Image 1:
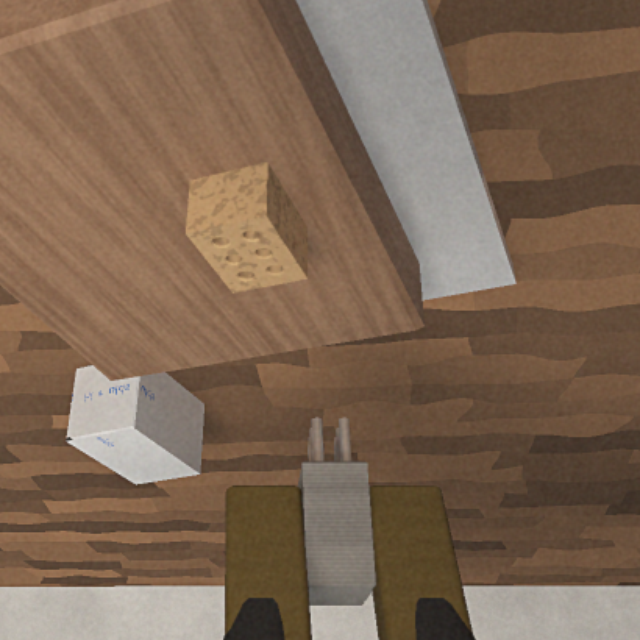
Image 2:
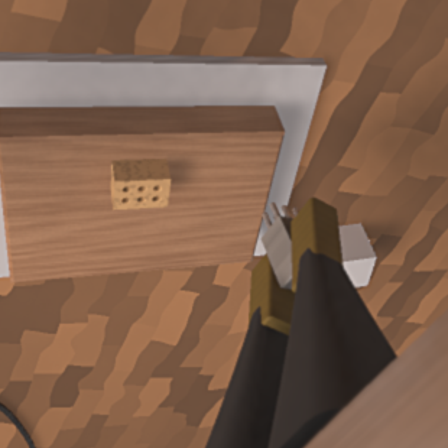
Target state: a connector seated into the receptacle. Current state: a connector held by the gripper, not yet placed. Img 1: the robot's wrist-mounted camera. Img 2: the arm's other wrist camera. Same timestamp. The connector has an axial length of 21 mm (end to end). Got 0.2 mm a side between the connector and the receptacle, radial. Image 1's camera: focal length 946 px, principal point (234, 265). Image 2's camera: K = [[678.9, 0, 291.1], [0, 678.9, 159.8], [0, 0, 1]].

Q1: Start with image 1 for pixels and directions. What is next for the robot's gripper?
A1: Swing the connector's tail end 4° to the near side, pivoting on its tip. Twist it 23° counterclockwise, as seen from its tail end. Move the connector 9.6 mm left and 31.0 mm to the near side. Then slide it straight in.
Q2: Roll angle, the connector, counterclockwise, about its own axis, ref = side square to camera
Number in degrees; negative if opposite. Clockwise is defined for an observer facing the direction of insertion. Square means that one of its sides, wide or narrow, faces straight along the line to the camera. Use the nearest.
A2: -6
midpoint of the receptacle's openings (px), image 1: (248, 257)
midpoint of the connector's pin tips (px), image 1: (328, 429)
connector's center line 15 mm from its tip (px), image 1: (334, 544)
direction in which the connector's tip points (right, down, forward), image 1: [0.00, -0.87, 0.50]
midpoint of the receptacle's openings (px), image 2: (141, 194)
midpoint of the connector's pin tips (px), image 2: (279, 211)
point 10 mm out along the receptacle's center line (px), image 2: (147, 226)
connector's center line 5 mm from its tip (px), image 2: (286, 226)
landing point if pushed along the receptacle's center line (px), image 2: (273, 193)
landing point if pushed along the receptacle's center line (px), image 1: (327, 385)
